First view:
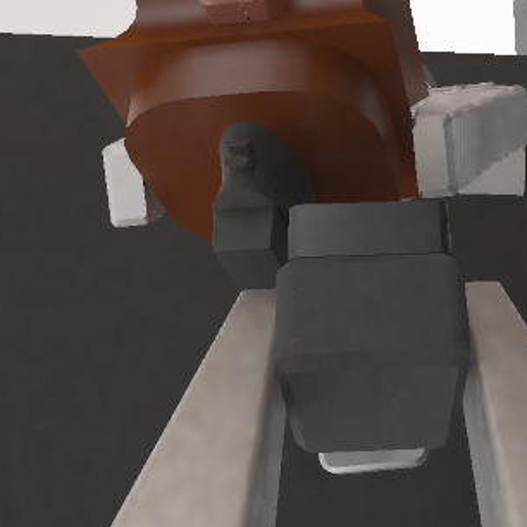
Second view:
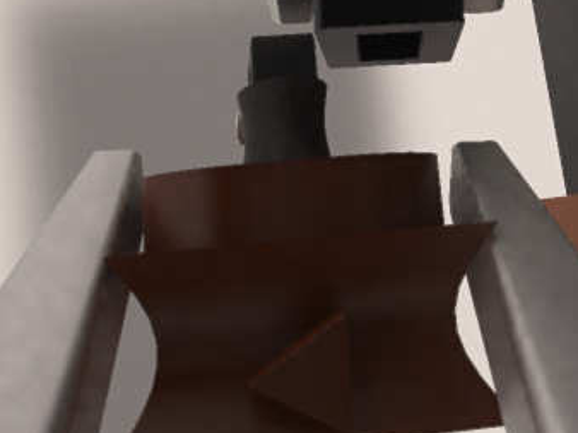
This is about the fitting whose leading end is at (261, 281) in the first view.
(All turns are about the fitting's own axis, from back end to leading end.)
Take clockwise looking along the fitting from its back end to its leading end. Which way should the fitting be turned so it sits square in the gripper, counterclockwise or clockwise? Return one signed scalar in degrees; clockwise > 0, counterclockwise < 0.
-4
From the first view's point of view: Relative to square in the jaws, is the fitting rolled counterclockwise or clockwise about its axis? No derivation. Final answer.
Counterclockwise
